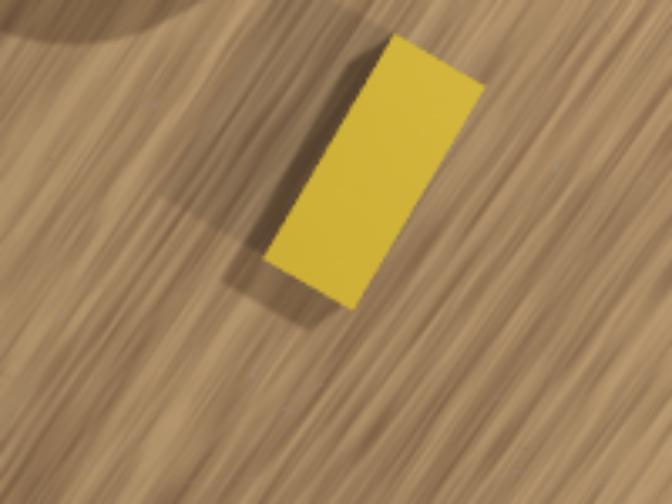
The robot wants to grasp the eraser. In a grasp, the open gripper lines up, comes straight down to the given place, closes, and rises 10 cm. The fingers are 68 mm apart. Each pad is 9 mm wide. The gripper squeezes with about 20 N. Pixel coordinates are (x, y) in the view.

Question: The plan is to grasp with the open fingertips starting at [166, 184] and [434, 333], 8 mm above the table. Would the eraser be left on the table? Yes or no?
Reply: No
